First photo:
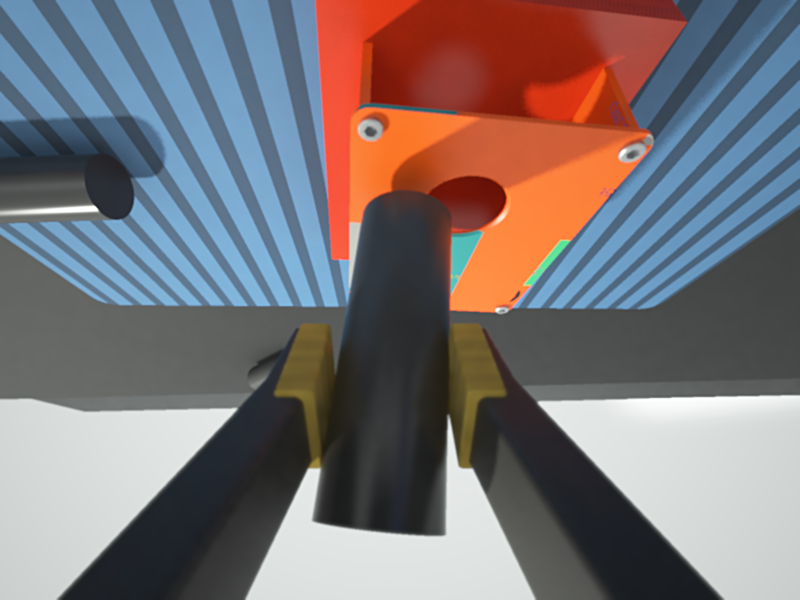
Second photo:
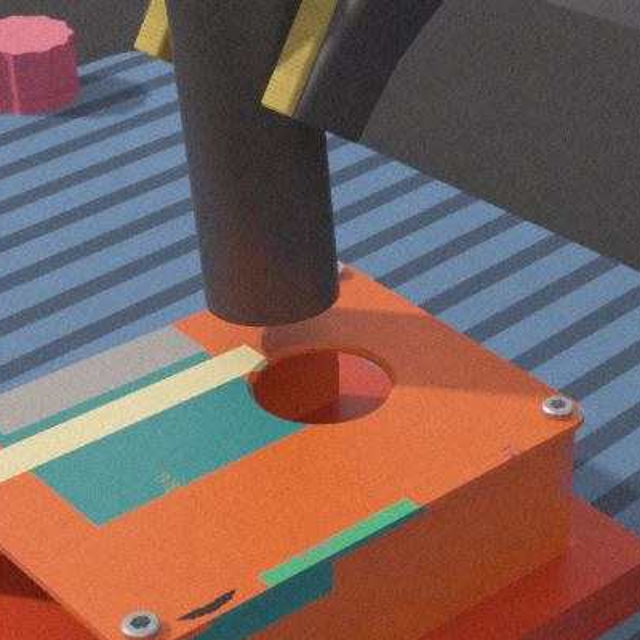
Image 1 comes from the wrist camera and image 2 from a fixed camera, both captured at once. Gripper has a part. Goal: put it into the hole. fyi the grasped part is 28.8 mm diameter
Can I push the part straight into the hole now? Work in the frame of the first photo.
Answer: Not yet. Swing the part's back end 5° to the right, pivoting on its leading end. Move the part 19 mm to the right and 9 mm further from the camera. Then guide it straight in.
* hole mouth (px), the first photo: [463, 209]
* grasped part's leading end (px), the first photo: [406, 222]
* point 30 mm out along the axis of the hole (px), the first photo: [472, 284]
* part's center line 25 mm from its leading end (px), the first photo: [400, 290]
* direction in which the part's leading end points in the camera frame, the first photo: [0.09, -0.88, 0.47]
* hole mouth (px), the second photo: [322, 382]
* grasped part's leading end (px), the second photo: [273, 295]
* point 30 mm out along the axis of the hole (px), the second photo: [318, 258]
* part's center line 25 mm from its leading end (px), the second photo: [261, 188]
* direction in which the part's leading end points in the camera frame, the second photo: [0.02, 0.86, 0.51]
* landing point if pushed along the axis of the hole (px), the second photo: [275, 336]
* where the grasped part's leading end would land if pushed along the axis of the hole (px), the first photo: [405, 198]
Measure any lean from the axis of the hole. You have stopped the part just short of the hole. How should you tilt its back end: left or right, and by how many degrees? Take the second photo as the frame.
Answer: Right, 3°
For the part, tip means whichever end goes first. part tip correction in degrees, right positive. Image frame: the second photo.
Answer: -3
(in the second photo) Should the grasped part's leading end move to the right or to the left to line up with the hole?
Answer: right
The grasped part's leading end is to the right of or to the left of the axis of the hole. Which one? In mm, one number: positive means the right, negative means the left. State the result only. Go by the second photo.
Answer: -10
